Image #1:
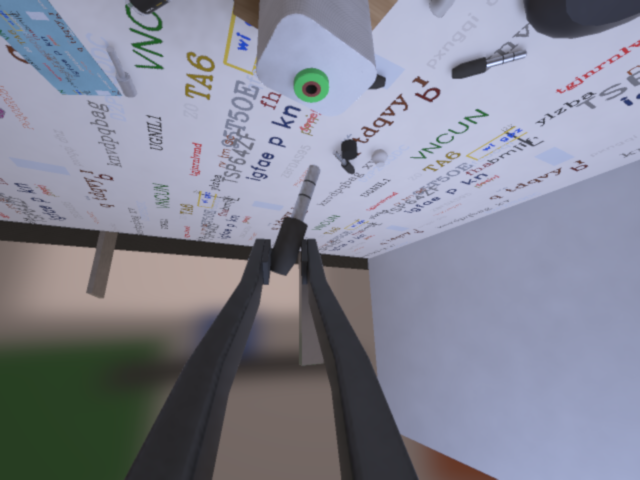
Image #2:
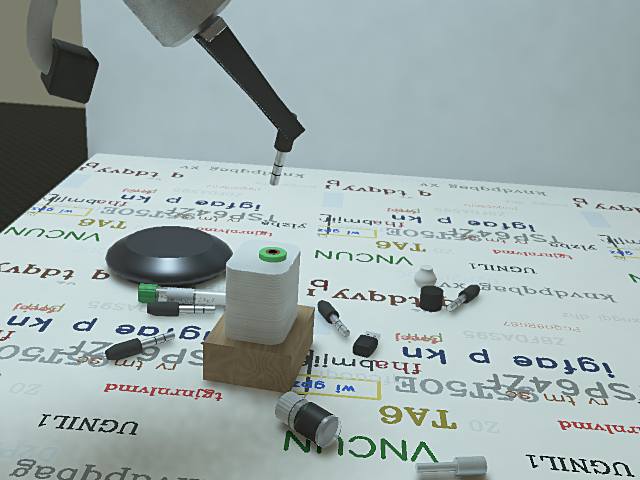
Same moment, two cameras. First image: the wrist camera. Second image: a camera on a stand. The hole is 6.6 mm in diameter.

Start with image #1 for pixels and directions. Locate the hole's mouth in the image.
(311, 89)
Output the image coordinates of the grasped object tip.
(315, 167)
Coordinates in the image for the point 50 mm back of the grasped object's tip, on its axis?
(281, 262)
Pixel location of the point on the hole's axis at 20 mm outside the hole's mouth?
(312, 119)
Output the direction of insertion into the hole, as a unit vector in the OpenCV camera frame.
[-0.03, -0.95, 0.30]
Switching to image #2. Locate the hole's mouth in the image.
(272, 251)
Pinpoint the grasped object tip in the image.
(273, 184)
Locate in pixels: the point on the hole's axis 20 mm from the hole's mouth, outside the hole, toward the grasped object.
(274, 225)
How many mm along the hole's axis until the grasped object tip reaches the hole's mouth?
50.0 mm
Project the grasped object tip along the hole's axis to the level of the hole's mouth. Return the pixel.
(270, 251)
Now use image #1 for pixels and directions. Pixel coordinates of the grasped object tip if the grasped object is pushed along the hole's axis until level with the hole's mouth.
(313, 87)
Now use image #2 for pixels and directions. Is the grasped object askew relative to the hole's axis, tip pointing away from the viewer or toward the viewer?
Away
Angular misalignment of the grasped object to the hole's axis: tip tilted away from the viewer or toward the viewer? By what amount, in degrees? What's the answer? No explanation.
Away, 17 degrees
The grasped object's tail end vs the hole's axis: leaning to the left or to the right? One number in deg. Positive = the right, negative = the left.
10
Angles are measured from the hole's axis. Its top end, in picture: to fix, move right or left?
left
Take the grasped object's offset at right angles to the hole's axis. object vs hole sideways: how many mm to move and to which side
1.4 mm, right
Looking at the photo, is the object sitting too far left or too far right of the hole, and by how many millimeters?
Too far left, 1.4 mm
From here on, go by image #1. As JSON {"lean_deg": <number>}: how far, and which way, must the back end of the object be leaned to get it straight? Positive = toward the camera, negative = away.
{"lean_deg": 4}
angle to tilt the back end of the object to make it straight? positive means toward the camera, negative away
+4°
